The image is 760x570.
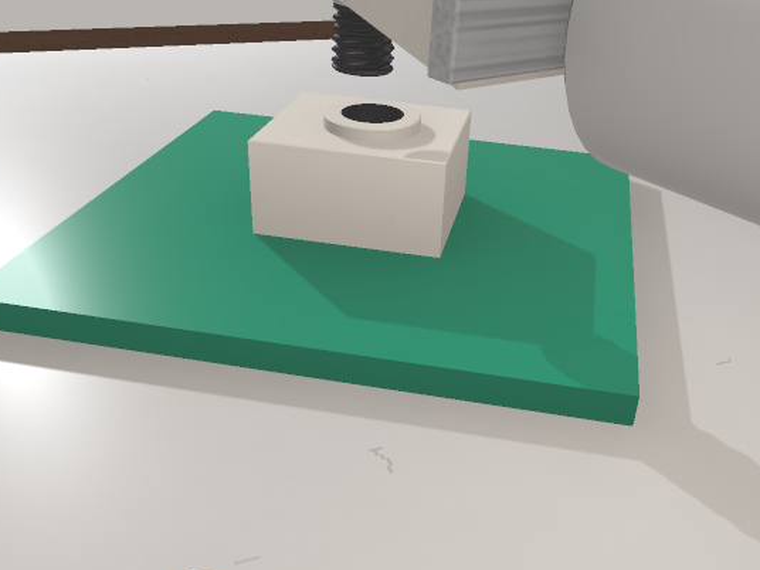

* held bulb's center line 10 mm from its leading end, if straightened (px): [362, 30]
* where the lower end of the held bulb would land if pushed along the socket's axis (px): [361, 112]
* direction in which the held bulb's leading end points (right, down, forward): [-0.08, 0.86, 0.50]
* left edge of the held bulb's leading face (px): [333, 67]
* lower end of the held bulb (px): [362, 69]
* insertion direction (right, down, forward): [-0.06, 0.85, 0.53]
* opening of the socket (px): [372, 113]
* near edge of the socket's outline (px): [372, 123]
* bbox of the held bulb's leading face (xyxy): [333, 62, 390, 76]
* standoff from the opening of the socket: 11.9 mm

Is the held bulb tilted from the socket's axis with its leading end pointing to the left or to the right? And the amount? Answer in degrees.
2° left

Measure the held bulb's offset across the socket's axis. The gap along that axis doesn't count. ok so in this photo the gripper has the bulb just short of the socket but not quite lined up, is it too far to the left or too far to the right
too far to the left
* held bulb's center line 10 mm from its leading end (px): [363, 30]
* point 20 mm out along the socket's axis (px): [374, 38]
